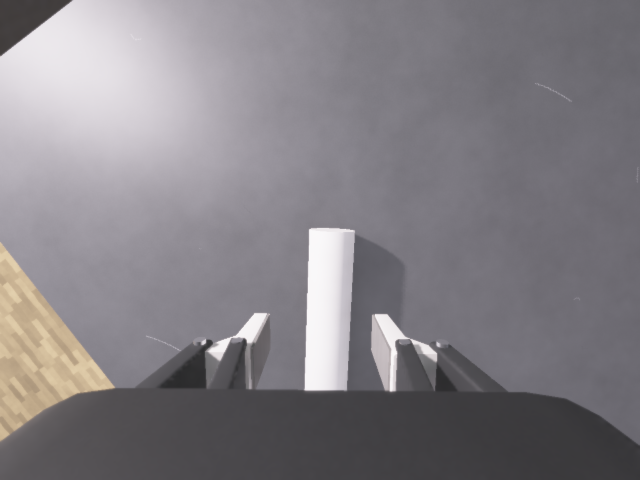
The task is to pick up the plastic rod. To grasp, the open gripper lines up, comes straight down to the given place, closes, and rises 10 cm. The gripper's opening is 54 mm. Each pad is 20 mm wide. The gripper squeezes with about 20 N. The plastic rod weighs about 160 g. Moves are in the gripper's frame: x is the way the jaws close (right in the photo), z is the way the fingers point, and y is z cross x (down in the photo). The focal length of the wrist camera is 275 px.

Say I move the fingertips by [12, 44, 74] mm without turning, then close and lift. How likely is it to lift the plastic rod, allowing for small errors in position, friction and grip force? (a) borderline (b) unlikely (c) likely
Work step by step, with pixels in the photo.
Open fingertips: [302, 342] and [368, 342]
Their height above the table: 20 mm
Way in: clear.
The fingers overlap it by 16 mm from their tips.
Width at the pads: 34 mm
Once gripped, the pads press on it about 5° from head-on.
Weight: about 160 g
Center of mass: [327, 340], 1 mm horizontally from the middle of where it's gripped
The pads can hold that.
Answer: c
